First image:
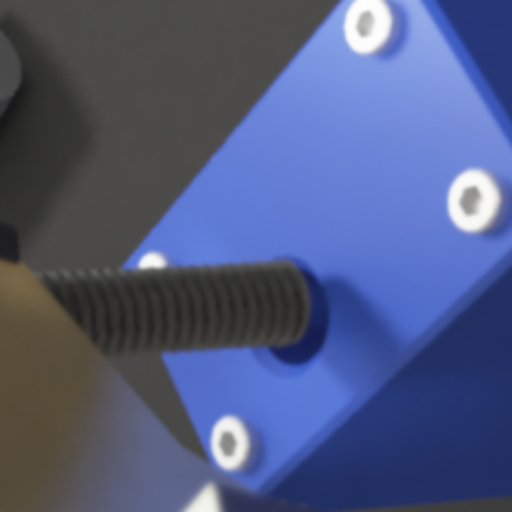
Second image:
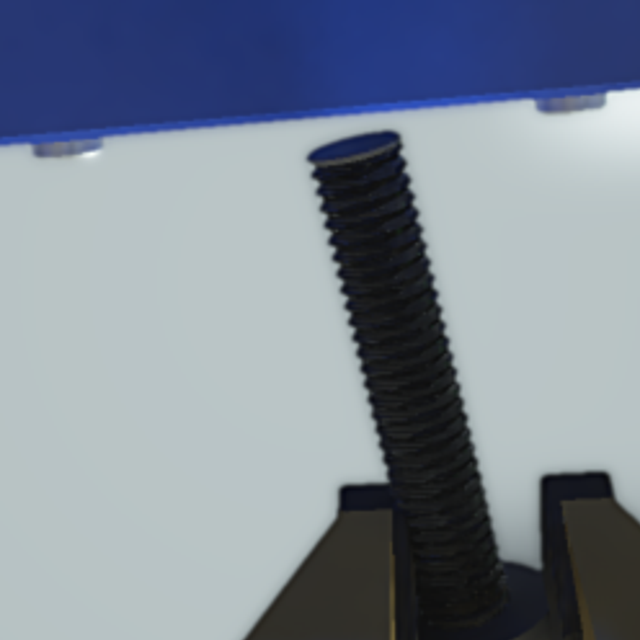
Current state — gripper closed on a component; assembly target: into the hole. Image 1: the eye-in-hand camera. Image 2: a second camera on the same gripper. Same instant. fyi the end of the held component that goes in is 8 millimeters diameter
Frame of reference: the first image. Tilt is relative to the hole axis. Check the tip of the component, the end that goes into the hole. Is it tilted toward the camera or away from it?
Toward the camera

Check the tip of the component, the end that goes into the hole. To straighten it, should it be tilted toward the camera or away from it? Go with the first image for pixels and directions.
Away from it

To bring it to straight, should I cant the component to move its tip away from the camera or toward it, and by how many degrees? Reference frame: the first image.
Tip away from the camera, 9°

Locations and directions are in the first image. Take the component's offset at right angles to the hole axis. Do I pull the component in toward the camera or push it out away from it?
Push it out away from the camera, 3.7 mm.

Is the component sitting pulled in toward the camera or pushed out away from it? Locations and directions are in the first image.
Pulled in toward the camera, 3.7 mm.

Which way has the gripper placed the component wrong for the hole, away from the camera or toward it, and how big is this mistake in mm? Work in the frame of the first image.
Toward the camera, 3.7 mm.

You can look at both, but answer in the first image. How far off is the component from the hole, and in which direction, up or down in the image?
1.3 mm up

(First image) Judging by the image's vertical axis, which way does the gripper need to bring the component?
Down

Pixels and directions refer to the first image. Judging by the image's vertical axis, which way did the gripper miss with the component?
Up

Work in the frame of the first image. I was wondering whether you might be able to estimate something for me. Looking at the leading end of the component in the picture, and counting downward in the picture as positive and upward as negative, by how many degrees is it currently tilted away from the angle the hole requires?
-3°

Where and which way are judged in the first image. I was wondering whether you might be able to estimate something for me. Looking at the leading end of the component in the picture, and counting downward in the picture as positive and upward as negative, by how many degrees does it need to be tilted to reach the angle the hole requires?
+3°

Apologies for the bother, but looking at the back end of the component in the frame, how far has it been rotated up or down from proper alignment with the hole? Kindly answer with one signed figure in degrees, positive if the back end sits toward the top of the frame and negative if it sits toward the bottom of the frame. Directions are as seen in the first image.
-3°
